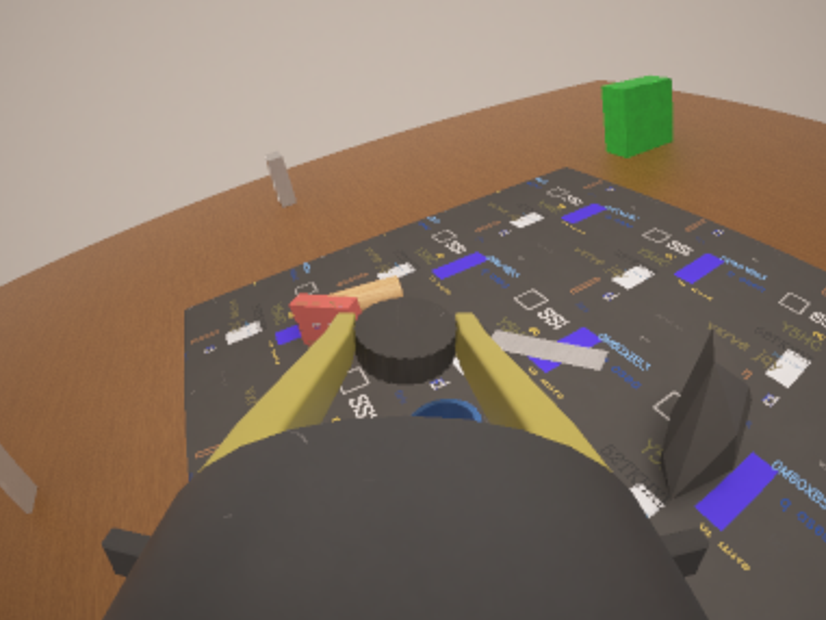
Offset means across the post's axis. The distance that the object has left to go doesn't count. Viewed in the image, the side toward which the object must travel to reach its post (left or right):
Right

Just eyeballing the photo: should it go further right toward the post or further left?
It should go further right.

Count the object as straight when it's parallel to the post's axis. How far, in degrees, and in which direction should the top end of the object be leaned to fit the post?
11.5° to the left

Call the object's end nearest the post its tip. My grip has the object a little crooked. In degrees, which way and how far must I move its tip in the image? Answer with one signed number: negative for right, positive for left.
-11.5°

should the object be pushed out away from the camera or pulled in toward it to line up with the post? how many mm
pulled in toward the camera, 14 mm

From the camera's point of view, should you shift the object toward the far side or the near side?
The near side

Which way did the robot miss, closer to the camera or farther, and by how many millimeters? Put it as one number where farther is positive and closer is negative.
+14 mm
